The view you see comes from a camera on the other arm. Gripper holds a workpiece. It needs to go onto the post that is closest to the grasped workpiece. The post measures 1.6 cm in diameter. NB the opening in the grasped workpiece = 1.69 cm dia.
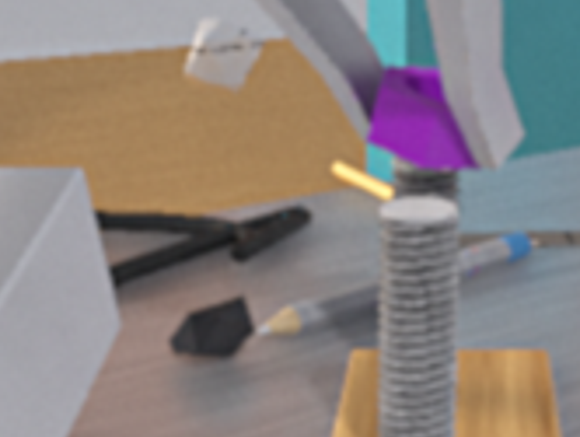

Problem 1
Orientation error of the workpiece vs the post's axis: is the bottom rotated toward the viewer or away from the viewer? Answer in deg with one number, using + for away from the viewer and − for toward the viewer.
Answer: 7.9

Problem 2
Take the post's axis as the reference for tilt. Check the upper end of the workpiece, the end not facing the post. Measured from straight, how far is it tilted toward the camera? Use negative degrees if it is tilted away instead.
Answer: 7.9°

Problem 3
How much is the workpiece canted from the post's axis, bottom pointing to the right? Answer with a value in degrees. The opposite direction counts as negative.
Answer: -12.8

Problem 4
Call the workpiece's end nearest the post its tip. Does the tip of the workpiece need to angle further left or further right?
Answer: Further right

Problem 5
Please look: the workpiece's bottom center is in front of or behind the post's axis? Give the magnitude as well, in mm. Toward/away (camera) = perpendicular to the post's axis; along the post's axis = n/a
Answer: Hard to tell from this view: probably between 10.0 mm in front and 4.0 mm behind. I'd look again from closer, or from another side.

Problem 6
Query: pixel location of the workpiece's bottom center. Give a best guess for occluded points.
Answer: [426, 145]

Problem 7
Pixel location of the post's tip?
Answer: [425, 159]

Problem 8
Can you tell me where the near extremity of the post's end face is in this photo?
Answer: [425, 166]

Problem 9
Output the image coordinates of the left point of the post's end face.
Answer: [393, 158]

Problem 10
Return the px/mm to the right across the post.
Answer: 4.5

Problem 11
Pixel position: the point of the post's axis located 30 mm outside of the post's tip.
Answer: [427, 27]

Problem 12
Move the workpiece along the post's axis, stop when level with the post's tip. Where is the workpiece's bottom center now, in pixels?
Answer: [426, 162]
